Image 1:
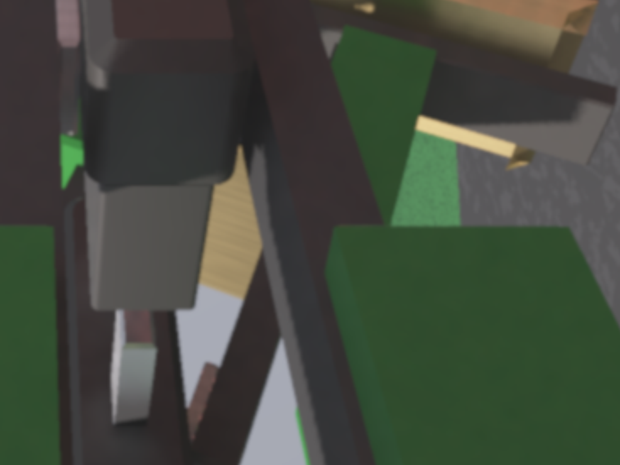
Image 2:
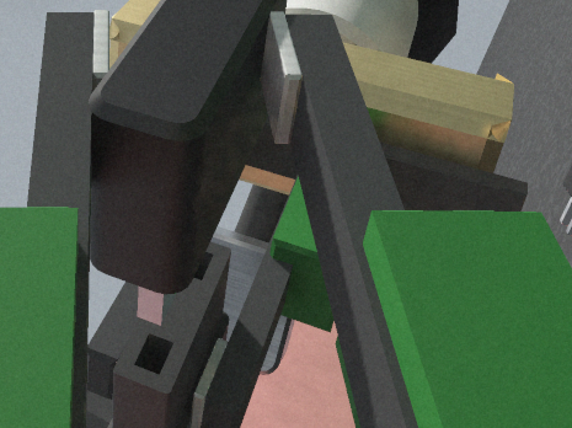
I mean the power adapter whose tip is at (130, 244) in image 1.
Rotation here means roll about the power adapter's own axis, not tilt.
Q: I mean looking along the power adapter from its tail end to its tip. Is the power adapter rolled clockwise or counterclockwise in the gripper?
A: Clockwise

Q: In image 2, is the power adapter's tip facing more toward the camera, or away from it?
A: Away

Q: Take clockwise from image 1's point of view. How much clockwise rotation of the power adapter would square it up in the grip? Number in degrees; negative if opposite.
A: 24.0

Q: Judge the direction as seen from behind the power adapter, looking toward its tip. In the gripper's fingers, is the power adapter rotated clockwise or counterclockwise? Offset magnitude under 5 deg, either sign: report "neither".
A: Clockwise
